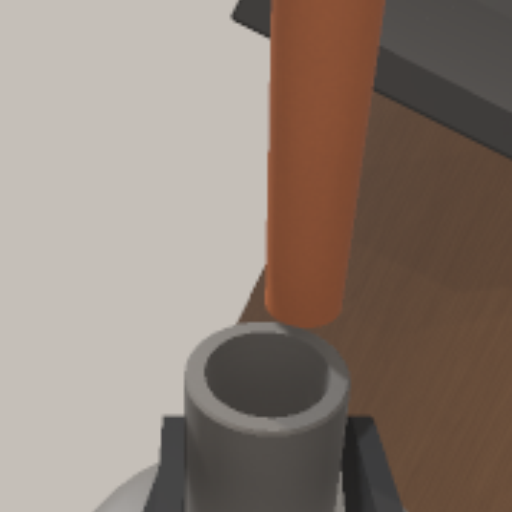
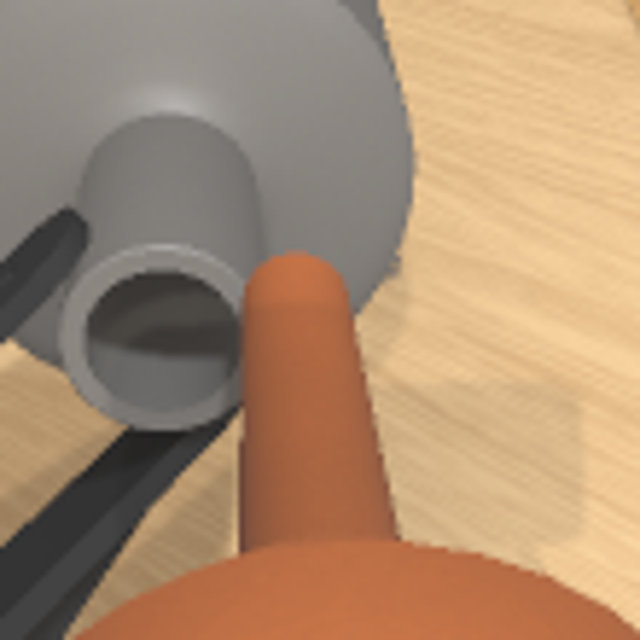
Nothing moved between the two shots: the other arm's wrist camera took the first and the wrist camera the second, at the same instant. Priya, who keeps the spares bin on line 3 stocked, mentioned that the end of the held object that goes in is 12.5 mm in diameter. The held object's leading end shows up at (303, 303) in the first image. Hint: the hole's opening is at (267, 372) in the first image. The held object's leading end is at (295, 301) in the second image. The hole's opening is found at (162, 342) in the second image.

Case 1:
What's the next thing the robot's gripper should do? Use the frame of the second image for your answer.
Shift the held object 12.6 mm to the left and 4.4 mm away from the viewer. Then guide it straight in.
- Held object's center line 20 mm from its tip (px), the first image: (314, 170)
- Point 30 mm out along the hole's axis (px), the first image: (279, 155)
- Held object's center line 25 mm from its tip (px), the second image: (308, 432)
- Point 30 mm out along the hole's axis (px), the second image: (155, 507)
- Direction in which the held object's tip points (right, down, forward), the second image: [-0.01, -0.44, 0.90]
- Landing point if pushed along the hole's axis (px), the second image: (294, 297)
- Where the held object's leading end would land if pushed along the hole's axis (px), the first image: (302, 308)
